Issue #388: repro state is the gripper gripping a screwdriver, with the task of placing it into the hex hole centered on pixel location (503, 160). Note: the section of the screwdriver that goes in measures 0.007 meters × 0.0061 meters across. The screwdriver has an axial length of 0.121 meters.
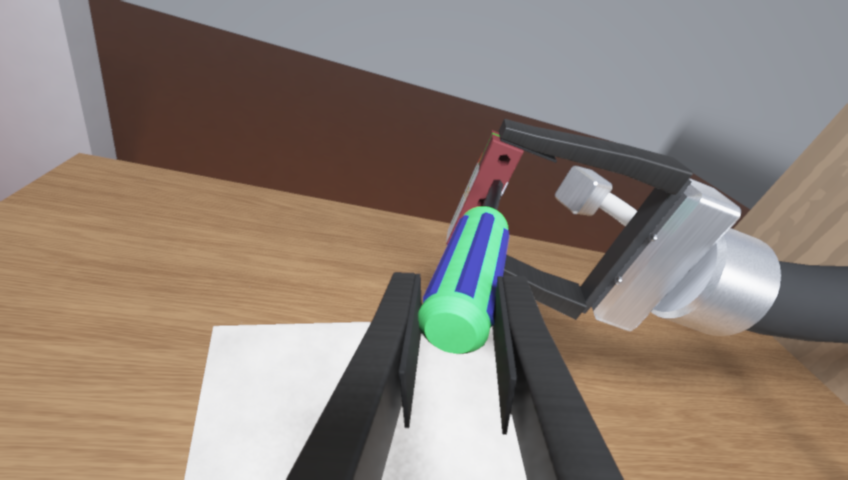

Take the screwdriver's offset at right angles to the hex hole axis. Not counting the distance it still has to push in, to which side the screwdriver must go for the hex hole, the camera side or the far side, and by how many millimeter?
To the camera side, 9 mm.
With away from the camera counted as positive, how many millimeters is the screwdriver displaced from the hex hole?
9 mm
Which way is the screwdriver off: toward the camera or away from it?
Away from the camera, 9 mm.
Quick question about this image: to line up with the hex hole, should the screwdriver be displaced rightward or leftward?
It should be displaced rightward.
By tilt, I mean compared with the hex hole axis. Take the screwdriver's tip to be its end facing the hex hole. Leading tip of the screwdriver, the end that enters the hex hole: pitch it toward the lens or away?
Toward the lens
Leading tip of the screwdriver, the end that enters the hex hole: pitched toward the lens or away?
Away
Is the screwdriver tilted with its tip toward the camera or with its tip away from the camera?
It's tilted 5° with its tip away from the camera.
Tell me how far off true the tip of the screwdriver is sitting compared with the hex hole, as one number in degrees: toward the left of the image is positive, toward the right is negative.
-7°
